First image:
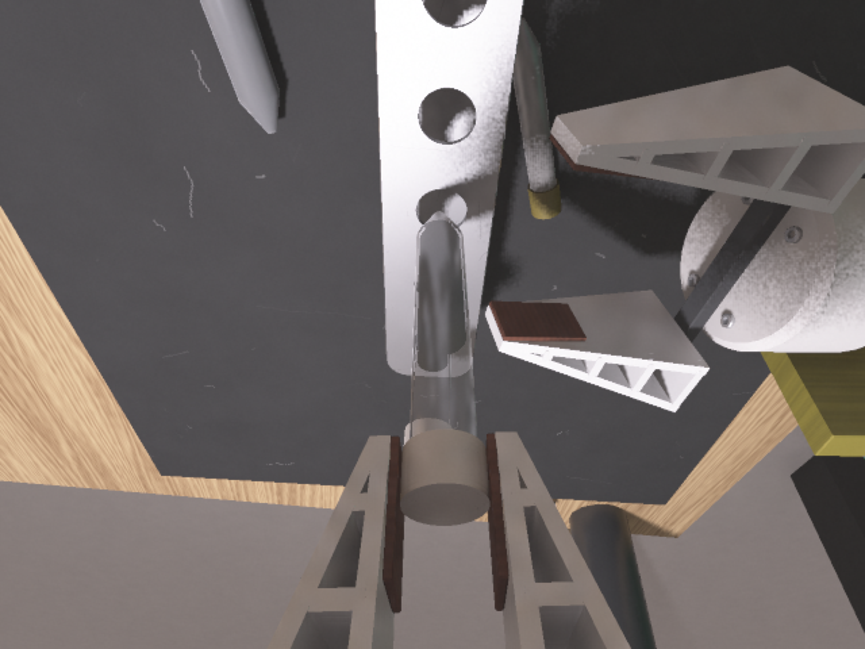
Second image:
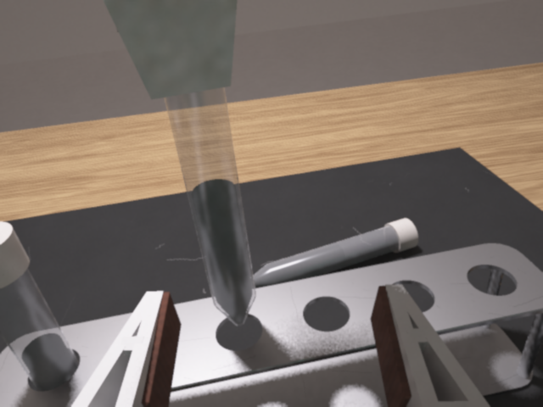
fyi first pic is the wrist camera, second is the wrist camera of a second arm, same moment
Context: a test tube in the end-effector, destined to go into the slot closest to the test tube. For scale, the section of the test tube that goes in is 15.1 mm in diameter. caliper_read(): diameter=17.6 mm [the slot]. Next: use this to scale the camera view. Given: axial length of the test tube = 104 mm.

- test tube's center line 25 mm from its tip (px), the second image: [229, 272]
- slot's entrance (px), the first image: [441, 211]
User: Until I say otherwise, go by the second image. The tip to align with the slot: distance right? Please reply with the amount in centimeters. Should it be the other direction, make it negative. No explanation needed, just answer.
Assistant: -0.08
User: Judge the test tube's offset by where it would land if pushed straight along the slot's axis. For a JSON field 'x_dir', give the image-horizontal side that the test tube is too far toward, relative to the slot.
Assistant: right
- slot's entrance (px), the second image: [239, 331]
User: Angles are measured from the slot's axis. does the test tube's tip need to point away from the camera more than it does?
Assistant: no
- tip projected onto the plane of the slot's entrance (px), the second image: [240, 329]
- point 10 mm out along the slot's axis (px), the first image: [440, 228]
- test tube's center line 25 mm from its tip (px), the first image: [440, 262]
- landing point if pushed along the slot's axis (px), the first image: [439, 209]
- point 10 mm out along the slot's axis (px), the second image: [234, 311]
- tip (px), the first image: [439, 215]
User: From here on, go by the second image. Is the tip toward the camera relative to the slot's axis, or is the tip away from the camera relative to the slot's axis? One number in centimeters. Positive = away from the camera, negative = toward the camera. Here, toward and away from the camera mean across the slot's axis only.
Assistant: 0.06
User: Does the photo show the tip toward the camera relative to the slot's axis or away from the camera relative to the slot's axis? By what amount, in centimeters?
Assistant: 0.06 cm away
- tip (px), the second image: [239, 322]
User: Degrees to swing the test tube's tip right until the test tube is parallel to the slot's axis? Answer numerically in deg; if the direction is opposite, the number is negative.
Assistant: 0
